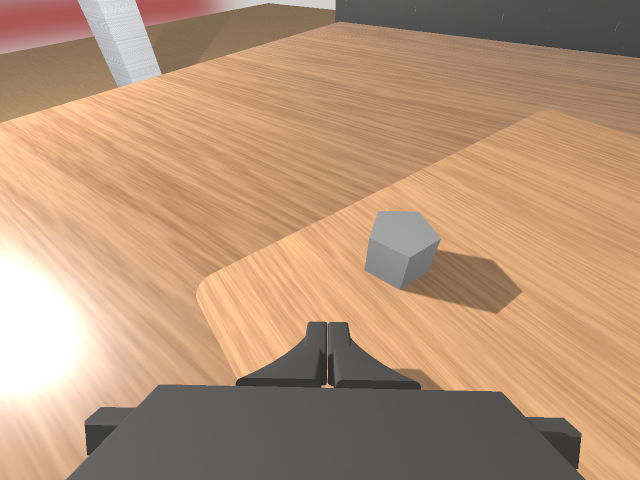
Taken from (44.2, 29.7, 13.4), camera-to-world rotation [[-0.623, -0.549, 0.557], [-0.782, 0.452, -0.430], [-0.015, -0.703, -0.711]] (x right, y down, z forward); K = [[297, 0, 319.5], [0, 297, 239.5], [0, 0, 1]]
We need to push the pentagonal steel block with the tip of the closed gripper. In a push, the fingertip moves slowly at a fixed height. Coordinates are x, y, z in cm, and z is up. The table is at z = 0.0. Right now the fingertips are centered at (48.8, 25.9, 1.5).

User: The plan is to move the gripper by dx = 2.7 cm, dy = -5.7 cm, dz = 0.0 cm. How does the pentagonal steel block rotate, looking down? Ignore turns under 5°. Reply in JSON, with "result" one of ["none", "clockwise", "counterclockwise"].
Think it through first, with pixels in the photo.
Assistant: The push goes from (327, 335) to (375, 240).
In the photo, it goes mostly up.
The center of mass is at (398, 247).
The push's line passes left of the center of mass.
Pushing up, left of the center of mass, turns it clockwise.
Answer: {"result": "clockwise"}
